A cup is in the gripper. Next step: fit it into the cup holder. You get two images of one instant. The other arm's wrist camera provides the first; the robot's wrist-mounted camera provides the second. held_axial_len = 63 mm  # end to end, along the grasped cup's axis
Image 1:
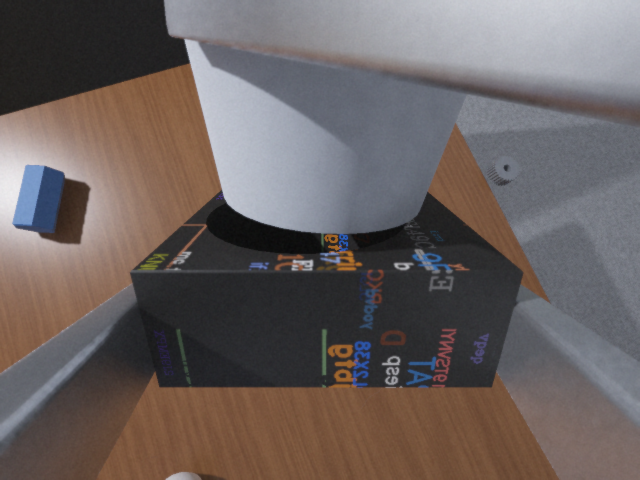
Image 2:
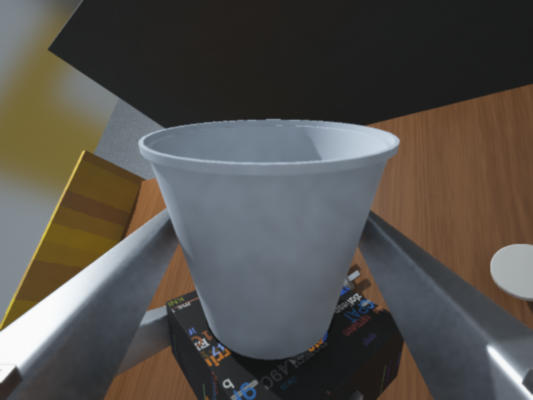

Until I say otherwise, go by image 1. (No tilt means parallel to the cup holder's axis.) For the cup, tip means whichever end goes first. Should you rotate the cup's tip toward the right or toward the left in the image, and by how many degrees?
Toward the right, 4°
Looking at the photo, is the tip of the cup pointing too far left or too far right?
It's pointing too far left.
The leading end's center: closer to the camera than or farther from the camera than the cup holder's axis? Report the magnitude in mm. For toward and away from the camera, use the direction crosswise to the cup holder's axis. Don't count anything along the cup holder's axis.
3.6 mm closer
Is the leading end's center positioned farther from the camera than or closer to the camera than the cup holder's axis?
closer
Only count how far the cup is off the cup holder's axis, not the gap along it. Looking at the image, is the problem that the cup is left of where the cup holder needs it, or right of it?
It's right of it.
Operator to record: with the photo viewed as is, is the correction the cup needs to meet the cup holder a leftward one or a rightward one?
Leftward
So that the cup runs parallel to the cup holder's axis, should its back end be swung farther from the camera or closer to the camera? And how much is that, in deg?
4° farther
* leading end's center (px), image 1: (322, 192)
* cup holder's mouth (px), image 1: (307, 212)
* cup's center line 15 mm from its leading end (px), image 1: (327, 128)
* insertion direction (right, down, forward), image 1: [0.00, 0.92, 0.39]
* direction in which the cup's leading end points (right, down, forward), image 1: [-0.06, 0.89, 0.45]
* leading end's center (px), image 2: (269, 302)
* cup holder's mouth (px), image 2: (269, 307)
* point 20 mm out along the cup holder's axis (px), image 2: (270, 263)
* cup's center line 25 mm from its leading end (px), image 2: (268, 246)
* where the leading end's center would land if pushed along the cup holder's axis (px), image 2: (269, 316)
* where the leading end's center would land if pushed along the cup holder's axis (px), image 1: (322, 217)
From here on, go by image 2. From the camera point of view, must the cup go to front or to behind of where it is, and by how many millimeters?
To behind, 5.4 mm
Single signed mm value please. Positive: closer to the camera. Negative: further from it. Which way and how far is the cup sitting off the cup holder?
5.4
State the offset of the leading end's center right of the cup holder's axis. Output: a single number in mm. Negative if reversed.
-0.2
